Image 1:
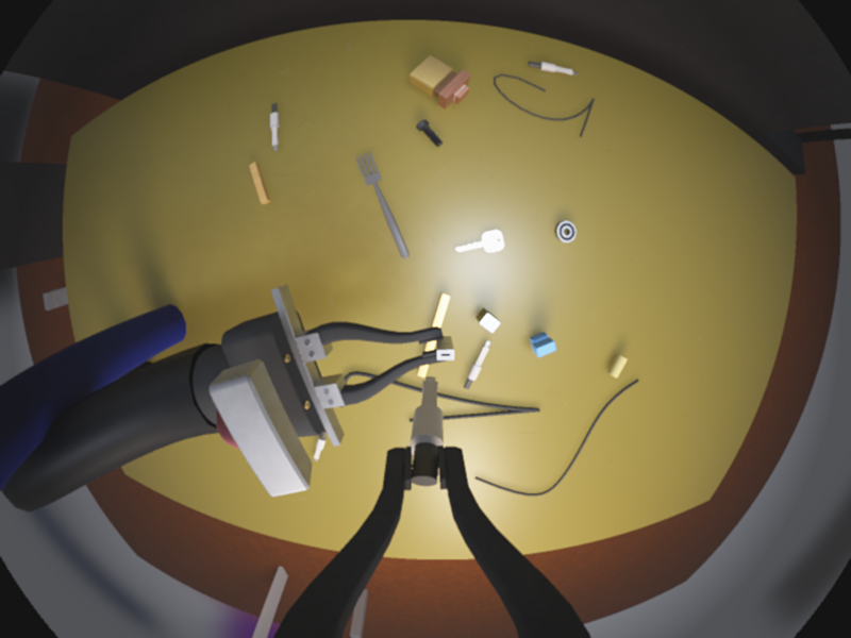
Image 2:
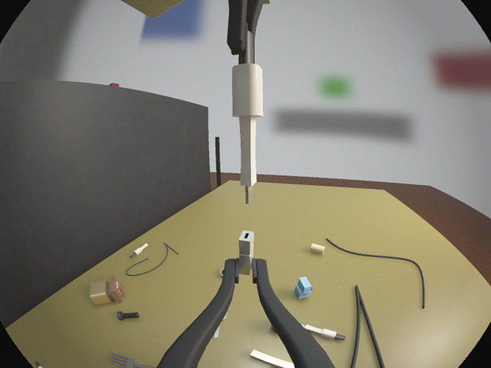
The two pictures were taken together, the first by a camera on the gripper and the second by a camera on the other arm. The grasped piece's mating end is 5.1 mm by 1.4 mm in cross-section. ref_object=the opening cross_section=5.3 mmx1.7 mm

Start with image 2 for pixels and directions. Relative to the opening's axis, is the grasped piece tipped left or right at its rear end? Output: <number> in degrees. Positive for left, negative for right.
1

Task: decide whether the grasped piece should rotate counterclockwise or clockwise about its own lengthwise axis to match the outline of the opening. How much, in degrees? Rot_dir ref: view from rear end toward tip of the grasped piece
Can't tell exactly from this view: somewhere between 17° clockwise and 10° counterclockwise. A closer look or another angle would help.

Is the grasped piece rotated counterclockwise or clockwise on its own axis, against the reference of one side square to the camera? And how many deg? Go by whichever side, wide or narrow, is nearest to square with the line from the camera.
Hard to tell from this view: somewhere between 35° clockwise and 3° counterclockwise. I'd look again from closer, or from another side.

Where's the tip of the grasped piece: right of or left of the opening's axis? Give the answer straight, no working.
right

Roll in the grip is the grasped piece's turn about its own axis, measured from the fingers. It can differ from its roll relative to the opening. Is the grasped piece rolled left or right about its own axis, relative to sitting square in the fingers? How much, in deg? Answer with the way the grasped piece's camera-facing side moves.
Can't tell exactly from this view: somewhere between 21° left and 7° right. A closer look or another angle would help.

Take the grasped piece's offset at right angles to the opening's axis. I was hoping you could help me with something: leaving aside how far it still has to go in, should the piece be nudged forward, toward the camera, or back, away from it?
back

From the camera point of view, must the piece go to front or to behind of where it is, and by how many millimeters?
To behind, 8.8 mm

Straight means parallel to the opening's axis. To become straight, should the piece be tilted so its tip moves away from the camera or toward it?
It should be tilted so its tip moves toward the camera.
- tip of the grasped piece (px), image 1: [430, 377]
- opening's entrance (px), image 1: [445, 355]
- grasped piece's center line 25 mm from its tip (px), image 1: [429, 404]
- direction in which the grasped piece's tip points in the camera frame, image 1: [0.04, -0.26, 0.96]
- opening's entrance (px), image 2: [246, 235]
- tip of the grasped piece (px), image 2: [248, 201]
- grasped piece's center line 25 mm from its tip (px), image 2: [248, 139]
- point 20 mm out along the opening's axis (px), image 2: [246, 198]
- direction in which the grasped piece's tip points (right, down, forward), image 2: [0.01, 0.96, 0.28]
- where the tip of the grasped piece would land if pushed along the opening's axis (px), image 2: [248, 245]
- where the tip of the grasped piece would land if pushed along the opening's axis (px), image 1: [430, 359]

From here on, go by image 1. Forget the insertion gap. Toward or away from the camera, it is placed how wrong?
Too far away from the camera
